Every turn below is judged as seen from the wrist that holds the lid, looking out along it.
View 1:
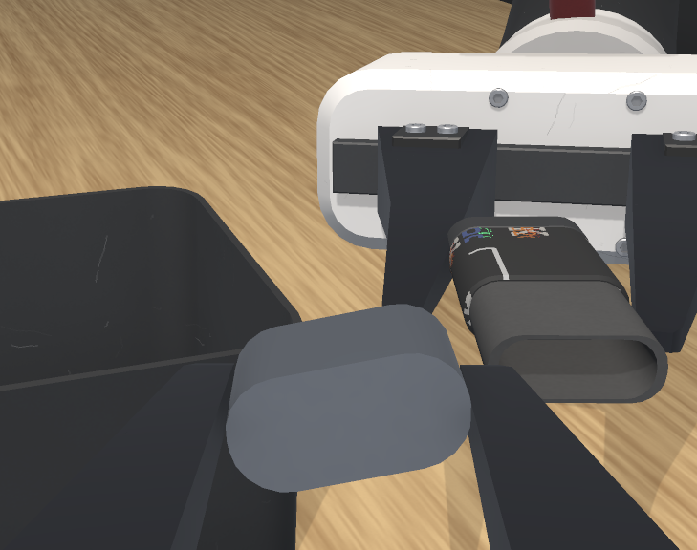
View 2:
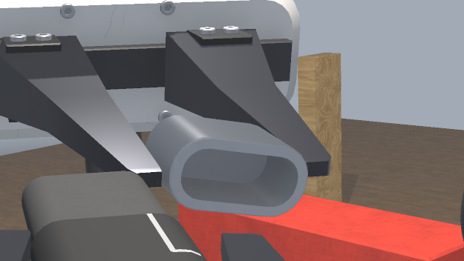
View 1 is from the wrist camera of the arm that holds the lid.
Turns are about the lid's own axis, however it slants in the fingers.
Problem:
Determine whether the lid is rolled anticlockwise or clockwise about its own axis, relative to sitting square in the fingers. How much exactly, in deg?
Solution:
11° anticlockwise

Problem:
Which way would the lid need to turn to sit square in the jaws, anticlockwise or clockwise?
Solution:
Clockwise

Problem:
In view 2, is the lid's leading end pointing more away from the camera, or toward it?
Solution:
Toward
